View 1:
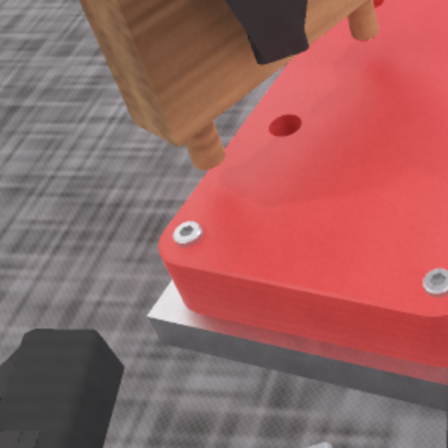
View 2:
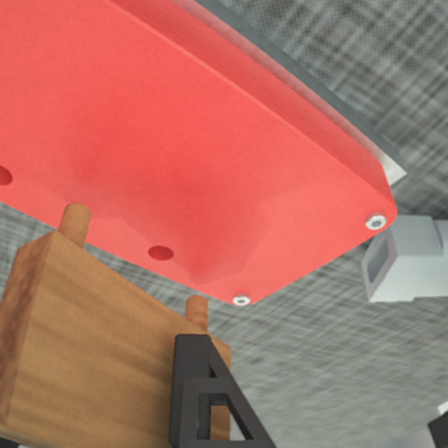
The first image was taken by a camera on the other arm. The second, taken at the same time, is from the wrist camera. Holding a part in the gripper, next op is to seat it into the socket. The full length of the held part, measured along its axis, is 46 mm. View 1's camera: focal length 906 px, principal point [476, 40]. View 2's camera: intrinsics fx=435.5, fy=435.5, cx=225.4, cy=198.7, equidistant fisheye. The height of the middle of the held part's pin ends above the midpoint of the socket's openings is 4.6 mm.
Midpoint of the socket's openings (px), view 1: [331, 58]
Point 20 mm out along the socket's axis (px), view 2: [63, 295]
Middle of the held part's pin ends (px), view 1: [293, 92]
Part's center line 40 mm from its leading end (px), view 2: [123, 435]
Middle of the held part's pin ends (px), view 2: [144, 261]
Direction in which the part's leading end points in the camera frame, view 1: [0.11, 0.80, 0.60]
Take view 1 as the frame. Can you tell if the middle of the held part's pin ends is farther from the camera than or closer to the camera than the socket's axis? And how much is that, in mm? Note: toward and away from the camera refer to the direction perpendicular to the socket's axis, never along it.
Closer, 14 mm
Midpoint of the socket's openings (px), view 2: [83, 216]
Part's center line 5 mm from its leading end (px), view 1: [287, 72]
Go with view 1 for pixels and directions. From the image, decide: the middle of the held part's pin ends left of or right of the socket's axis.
Left
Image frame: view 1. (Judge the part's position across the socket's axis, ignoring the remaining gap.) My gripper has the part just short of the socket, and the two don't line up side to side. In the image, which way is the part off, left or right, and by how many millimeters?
Left, 9 mm
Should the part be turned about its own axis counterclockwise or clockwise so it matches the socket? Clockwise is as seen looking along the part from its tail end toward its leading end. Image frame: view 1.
Counterclockwise
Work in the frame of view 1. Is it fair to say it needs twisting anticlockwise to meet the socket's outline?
Yes
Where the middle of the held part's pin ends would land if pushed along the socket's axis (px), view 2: [146, 244]
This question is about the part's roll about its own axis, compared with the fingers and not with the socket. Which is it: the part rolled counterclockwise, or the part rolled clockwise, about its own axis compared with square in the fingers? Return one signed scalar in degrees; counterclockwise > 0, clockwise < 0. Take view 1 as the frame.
31
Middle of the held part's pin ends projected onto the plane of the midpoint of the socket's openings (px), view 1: [299, 110]
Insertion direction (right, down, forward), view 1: [0.11, 0.80, 0.60]
